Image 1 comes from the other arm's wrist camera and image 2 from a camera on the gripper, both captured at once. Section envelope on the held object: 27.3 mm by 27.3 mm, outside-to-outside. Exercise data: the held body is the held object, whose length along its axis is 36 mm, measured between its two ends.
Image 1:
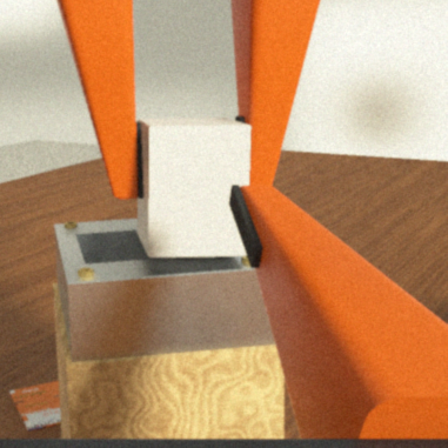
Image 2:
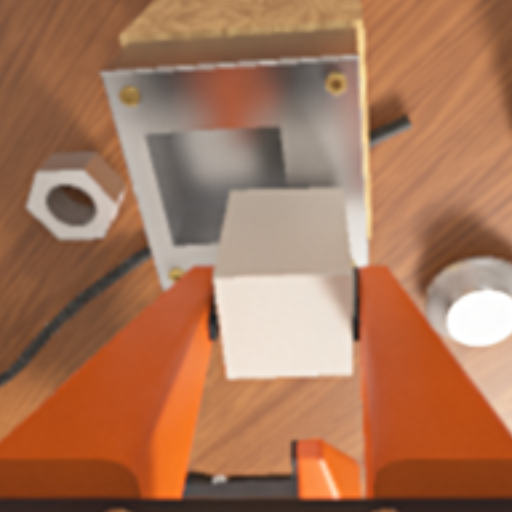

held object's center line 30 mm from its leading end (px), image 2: (287, 309)
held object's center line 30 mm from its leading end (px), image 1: (190, 143)
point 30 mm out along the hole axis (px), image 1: (127, 150)
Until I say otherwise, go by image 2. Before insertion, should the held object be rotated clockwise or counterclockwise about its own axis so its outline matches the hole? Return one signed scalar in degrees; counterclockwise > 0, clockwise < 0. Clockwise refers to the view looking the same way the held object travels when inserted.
4
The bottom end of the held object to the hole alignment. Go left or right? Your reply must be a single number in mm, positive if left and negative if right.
18
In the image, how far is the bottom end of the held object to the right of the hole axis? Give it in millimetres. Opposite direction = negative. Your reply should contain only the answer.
18
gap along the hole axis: 3 mm
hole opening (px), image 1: (130, 244)
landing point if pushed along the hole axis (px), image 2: (290, 230)
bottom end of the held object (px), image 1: (188, 244)
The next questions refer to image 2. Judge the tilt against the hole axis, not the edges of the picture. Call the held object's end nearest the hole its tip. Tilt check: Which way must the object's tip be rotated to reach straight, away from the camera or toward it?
The tip must be rotated 2° toward the camera.
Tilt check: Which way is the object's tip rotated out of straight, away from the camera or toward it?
The tip is rotated 2° away from the camera.
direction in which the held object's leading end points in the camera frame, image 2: [-0.05, -0.54, 0.84]
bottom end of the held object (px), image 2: (289, 236)
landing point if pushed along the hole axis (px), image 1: (188, 253)
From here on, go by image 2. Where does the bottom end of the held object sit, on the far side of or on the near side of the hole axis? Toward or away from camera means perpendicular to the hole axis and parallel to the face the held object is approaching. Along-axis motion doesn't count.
far side
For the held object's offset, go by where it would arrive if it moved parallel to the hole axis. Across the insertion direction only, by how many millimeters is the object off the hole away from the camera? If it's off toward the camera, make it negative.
+8 mm
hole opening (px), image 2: (223, 190)
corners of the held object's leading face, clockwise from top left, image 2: (230, 189), (343, 187), (342, 278), (240, 280)
